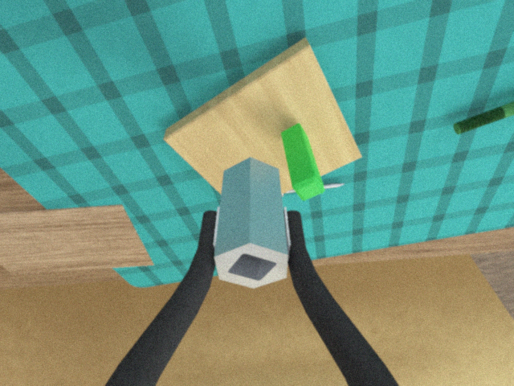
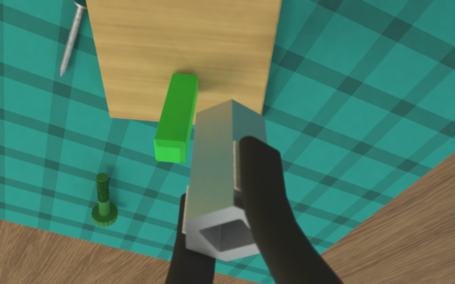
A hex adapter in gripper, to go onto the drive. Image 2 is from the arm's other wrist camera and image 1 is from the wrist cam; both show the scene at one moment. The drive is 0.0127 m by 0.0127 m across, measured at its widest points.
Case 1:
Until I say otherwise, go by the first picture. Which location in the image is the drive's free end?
(309, 191)
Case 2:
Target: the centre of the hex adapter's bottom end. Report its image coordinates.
(251, 181)
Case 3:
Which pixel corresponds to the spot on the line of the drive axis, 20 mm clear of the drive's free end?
(317, 223)
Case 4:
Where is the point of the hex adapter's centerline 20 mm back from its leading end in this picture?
(251, 213)
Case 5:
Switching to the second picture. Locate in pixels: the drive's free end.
(169, 154)
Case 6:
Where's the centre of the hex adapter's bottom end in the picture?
(229, 128)
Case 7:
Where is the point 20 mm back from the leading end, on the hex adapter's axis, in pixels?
(229, 169)
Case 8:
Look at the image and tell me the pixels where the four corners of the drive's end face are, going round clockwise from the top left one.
(155, 144), (181, 147), (182, 164), (157, 162)
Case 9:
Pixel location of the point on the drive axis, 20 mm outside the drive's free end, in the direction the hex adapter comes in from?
(160, 194)
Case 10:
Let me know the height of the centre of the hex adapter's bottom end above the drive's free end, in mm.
1.6
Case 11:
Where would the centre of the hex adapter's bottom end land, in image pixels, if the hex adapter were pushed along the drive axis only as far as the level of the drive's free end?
(229, 126)
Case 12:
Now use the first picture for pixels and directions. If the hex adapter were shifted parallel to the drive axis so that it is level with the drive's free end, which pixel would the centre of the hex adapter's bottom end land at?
(251, 179)
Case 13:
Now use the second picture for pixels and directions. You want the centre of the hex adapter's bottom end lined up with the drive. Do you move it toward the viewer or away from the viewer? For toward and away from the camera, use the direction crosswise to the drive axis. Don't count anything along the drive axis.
away
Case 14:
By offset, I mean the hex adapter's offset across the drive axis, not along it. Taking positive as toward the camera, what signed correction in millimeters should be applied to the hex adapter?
-20.7 mm
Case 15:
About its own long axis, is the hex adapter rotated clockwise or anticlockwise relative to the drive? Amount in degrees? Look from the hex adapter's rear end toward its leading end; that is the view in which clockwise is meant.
30 deg anticlockwise
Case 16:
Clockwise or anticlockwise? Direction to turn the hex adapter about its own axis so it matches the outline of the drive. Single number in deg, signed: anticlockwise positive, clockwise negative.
-30
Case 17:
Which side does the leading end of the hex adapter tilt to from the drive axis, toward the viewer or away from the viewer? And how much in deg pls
2 deg away
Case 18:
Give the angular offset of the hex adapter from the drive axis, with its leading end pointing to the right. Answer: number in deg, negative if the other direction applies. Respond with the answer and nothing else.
-3
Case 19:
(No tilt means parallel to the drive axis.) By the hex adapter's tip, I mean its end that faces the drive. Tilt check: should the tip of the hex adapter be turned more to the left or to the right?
right
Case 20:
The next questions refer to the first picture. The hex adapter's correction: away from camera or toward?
Away from the camera.
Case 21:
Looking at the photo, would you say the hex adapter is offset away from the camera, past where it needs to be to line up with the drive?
No
